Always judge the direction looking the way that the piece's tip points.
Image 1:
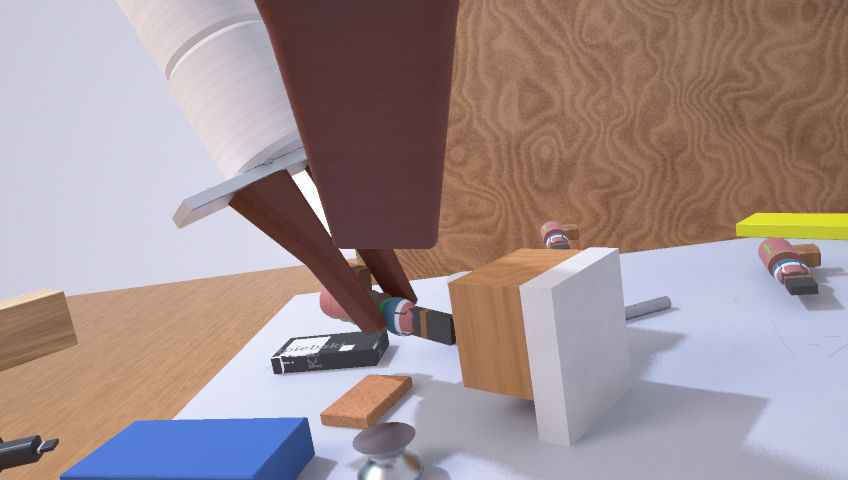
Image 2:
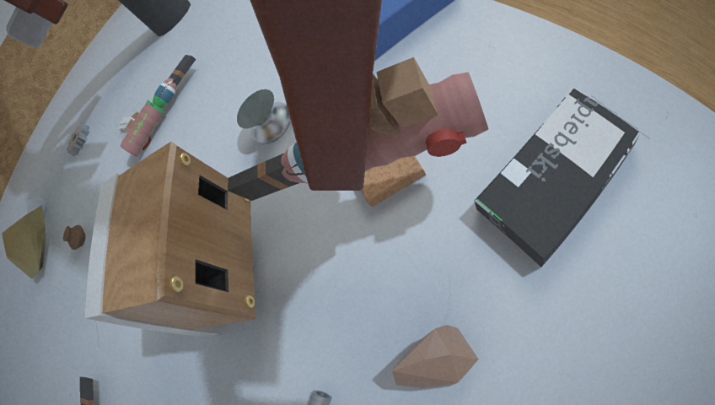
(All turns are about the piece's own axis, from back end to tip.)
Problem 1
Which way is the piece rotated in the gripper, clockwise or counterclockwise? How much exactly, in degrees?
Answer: counterclockwise, 14°
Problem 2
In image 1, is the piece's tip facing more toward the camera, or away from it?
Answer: toward
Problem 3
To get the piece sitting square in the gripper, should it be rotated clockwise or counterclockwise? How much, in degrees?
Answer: clockwise, 14°
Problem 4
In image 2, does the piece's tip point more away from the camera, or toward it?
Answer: away
